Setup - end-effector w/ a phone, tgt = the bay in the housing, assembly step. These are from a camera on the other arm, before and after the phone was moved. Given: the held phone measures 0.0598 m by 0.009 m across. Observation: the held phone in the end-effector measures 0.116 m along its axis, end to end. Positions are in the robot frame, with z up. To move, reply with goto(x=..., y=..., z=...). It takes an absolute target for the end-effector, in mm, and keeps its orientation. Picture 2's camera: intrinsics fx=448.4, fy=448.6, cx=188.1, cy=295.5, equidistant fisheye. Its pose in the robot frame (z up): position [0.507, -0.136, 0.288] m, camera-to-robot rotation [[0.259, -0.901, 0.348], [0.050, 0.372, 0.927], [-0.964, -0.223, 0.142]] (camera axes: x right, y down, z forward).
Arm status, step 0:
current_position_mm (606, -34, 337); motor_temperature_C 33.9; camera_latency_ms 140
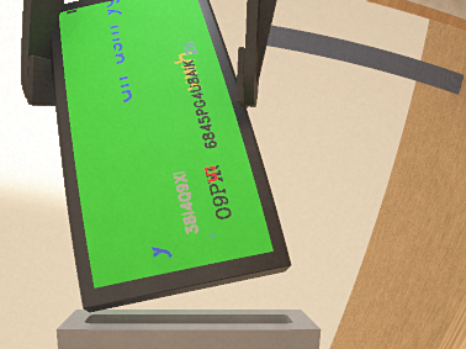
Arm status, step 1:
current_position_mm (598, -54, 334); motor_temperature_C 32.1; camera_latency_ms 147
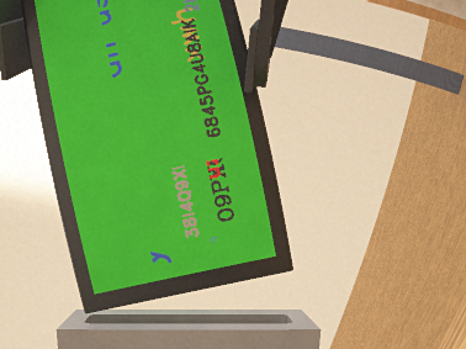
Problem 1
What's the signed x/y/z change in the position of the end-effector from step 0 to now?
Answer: (-8, -20, -3)
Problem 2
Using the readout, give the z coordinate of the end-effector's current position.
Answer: 334 mm
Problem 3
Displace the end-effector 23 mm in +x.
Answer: goto(x=621, y=-54, z=334)
